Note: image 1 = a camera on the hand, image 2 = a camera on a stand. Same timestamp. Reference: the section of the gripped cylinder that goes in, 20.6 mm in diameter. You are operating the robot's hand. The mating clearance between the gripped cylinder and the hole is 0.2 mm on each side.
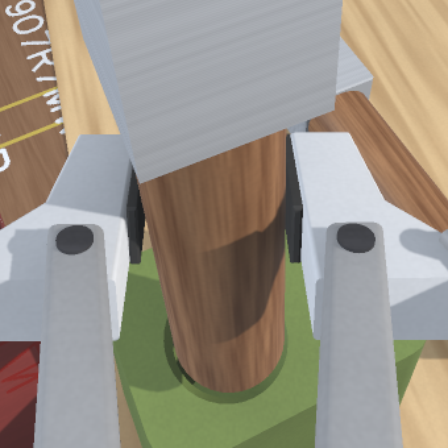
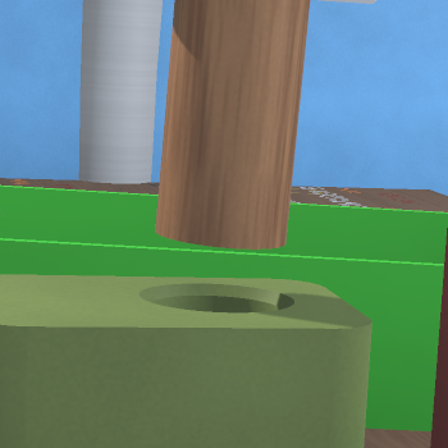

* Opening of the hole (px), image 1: [225, 336]
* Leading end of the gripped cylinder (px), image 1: [228, 332]
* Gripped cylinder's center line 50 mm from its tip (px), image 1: [212, 179]
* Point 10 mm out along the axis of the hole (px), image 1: [225, 313]
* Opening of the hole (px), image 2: [217, 297]
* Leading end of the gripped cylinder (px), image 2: [220, 237]
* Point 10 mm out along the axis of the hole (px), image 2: [220, 234]
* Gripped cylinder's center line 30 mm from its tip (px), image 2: [238, 45]
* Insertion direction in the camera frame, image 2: [-0.07, 0.98, 0.21]
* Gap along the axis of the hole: 9.2 mm
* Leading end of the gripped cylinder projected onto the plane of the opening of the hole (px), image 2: [218, 293]
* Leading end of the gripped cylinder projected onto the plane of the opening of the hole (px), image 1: [228, 353]
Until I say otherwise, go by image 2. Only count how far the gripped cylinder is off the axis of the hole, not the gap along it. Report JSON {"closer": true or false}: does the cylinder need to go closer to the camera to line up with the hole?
{"closer": true}
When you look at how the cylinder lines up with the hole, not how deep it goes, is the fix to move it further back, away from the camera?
No
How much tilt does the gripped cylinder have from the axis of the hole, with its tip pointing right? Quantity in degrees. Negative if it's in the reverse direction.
-2.4
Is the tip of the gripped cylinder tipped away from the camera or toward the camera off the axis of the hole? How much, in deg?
Away, 0.5°
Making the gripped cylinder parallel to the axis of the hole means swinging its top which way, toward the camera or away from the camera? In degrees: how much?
Away, 0.5°
